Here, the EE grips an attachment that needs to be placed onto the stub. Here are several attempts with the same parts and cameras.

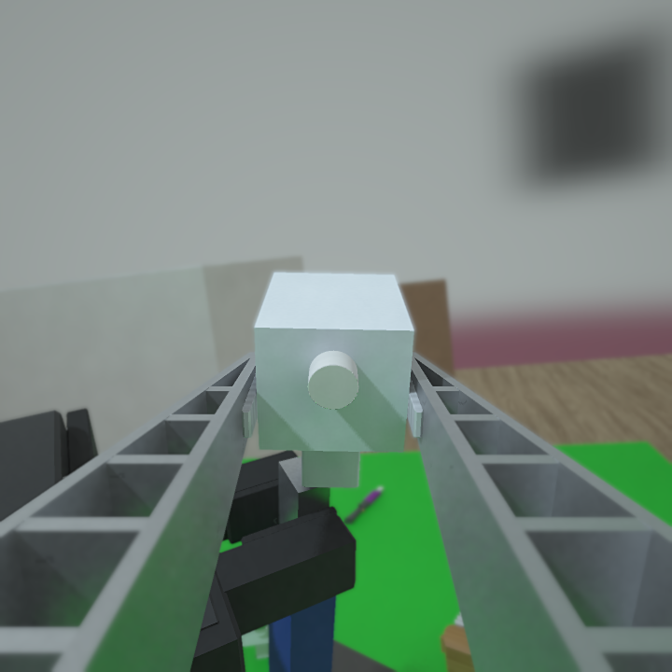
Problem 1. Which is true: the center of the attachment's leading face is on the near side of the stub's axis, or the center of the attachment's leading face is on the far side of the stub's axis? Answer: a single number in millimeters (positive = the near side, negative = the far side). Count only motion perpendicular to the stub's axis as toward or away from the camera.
-0.6
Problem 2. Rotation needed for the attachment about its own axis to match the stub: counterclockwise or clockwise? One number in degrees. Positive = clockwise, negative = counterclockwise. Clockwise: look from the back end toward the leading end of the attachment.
-26.0
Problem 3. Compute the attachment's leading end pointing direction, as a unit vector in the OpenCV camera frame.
[-0.02, 0.92, 0.39]
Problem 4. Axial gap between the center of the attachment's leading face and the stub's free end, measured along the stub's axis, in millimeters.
2.1 mm

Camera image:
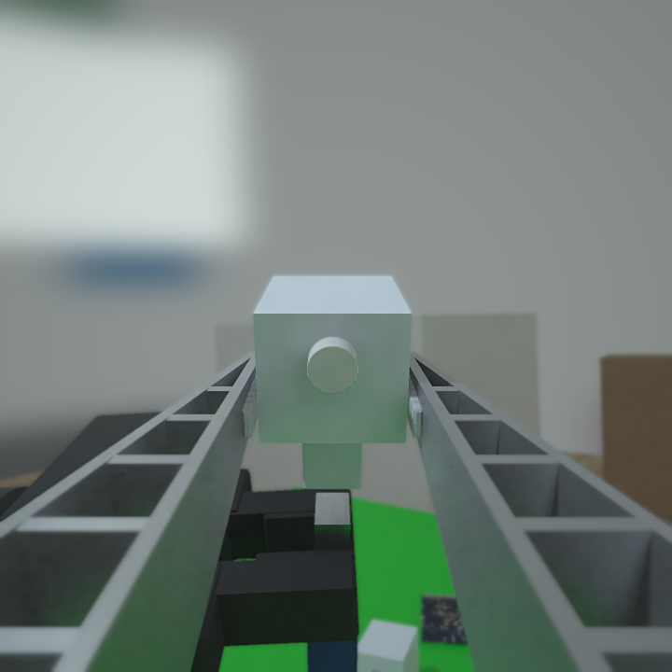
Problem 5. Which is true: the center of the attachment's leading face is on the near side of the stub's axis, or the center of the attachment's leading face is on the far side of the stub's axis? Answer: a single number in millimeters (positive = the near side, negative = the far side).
0.0
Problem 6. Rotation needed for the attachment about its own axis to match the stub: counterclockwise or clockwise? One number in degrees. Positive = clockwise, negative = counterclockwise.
0.0
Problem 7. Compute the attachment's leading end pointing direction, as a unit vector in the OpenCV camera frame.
[0.00, 0.95, 0.30]
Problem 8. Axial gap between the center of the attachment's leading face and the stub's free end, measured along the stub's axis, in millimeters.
10.6 mm
